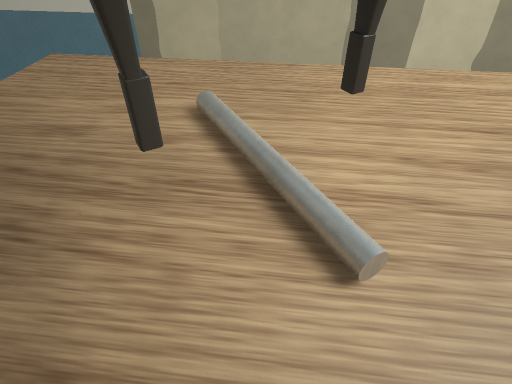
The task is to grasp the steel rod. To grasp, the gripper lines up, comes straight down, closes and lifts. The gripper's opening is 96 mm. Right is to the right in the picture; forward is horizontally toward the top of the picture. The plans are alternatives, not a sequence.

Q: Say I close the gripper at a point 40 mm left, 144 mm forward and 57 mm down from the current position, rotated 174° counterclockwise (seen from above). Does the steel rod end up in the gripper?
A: No.

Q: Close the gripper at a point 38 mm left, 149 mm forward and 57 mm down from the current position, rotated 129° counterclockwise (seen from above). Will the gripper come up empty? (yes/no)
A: yes

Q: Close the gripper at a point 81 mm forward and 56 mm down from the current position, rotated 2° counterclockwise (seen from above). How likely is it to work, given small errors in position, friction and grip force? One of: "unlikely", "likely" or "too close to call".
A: unlikely
